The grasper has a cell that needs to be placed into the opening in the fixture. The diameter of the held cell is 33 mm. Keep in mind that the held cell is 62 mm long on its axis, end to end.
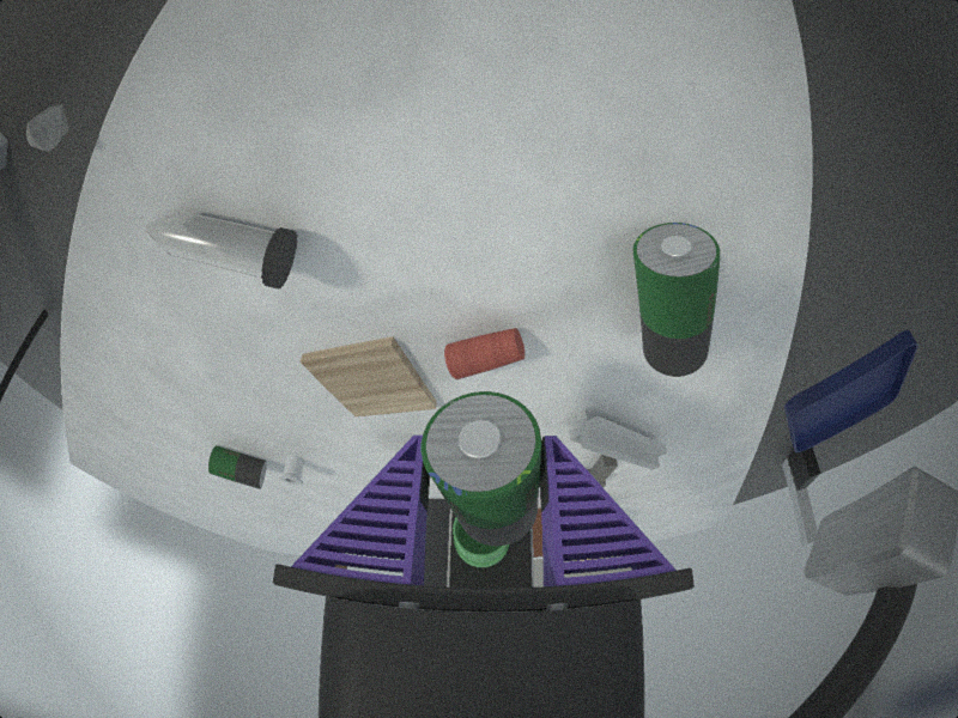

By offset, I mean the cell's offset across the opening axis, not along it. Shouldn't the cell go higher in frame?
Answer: Yes
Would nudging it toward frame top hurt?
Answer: No
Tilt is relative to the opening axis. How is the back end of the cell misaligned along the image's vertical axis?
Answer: Tilted up
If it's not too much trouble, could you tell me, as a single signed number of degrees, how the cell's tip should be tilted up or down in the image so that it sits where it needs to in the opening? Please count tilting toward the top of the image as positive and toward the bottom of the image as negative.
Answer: +4°
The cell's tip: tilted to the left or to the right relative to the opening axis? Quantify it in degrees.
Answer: right, 6°
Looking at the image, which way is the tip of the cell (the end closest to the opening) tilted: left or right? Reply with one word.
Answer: right
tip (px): (497, 508)
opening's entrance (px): (481, 529)
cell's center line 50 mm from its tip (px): (484, 457)
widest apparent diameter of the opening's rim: 54 px
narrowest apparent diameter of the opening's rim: 50 px
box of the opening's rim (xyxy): [455, 504, 508, 554]
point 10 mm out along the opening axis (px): (481, 526)
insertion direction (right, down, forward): [0.01, 0.60, 0.80]
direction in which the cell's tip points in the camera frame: [0.12, 0.65, 0.75]
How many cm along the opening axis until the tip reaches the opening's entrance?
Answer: Hard to tell when looking along the axis: roughly 6.9 to 9.5 cm. A side view would help.
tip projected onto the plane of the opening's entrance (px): (492, 541)
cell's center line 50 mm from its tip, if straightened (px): (503, 466)
